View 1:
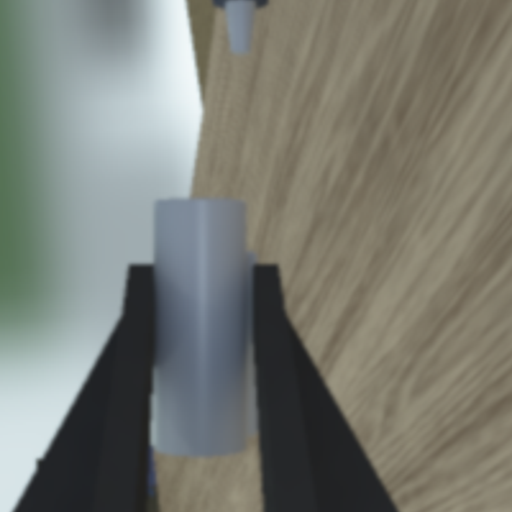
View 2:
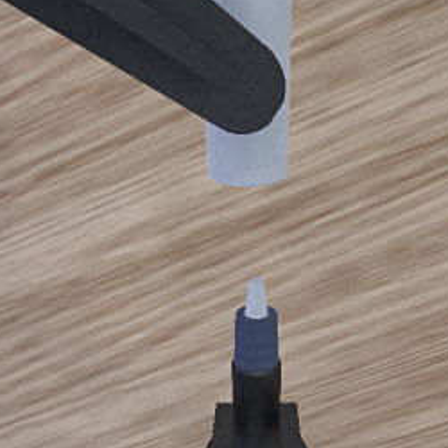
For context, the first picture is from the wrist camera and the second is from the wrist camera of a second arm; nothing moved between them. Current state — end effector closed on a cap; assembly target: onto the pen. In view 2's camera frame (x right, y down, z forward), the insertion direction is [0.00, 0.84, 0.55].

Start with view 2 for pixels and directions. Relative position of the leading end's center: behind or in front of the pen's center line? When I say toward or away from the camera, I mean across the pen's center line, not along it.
In front

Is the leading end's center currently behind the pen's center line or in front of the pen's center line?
In front
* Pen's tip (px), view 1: [240, 52]
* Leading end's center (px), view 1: [200, 201]
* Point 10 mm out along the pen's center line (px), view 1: [241, 123]
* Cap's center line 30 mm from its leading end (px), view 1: [200, 415]
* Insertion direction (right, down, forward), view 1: [-0.01, -1.00, -0.02]
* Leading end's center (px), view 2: [247, 175]
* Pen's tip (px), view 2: [256, 279]
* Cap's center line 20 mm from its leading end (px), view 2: [246, 39]
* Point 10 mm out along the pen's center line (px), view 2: [256, 227]
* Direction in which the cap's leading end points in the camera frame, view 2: [0.00, 0.84, 0.55]
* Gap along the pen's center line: 21.0 mm
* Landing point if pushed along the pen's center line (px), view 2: [248, 293]
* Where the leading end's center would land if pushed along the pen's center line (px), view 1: [199, 50]

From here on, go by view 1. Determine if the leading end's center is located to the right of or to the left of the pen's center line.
Left

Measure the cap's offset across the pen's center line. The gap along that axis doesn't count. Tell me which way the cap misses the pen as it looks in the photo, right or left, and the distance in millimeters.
Left, 5.8 millimeters
